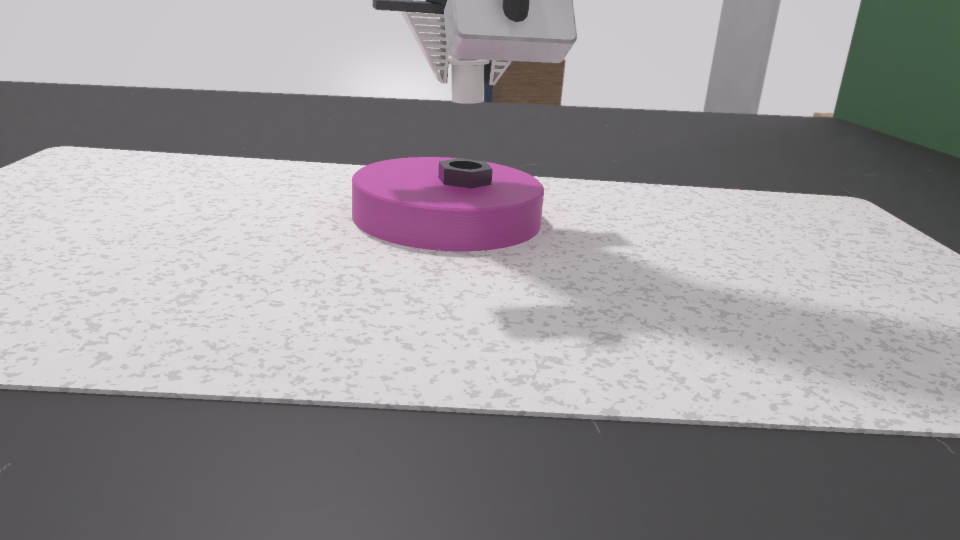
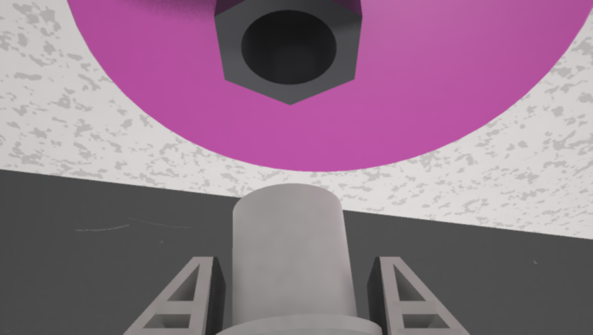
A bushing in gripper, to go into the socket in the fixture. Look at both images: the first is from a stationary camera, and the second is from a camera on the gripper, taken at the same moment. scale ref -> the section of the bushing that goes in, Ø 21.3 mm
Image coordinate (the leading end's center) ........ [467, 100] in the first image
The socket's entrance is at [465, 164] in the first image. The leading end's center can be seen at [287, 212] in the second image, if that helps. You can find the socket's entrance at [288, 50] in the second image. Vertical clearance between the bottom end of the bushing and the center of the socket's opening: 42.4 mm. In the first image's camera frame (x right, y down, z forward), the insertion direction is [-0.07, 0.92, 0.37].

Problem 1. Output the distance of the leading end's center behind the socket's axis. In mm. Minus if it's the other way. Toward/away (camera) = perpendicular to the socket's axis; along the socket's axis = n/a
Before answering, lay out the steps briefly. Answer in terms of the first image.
The first image: leading end at [467, 100], socket at [465, 164]
The second image: leading end at [287, 212], socket at [288, 50]
Let g be the gap along the axis, d the offset away from the first image's camera, and s the offset to the right in the first image
s ≈ -1.1 mm
In the first image it looks 42.2 mm out along the axis: 0.97 g + 0.24 d = 42.2
In the second image it looks 30.9 mm out along the axis: 0.65 g + 0.74 d - 0.16 s = 30.9
Solving: g = 42.5 mm, d = 4.2 mm
So: 4.2
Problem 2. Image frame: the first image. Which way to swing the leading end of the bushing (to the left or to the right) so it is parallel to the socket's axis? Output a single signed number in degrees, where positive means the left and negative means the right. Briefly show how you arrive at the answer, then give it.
Leading end at [467, 100]
20 mm back along its center line: [467, 70]
If it were straight, that would be at [469, 70]
The difference has a component of 2.1 px to the left
At about 1.53 px/mm, that's 2.1 / 1.53 = 1.4 mm
Its tail end leans asin(1.4 / 20) = 4° that way, so its leading end points to the right
So: 4
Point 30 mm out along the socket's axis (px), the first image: [468, 120]
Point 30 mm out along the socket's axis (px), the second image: [287, 148]
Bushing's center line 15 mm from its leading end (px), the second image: [292, 286]
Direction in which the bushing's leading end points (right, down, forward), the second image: [-0.07, -0.82, 0.57]
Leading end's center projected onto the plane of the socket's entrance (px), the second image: [289, 64]
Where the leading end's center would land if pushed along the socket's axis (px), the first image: [464, 163]
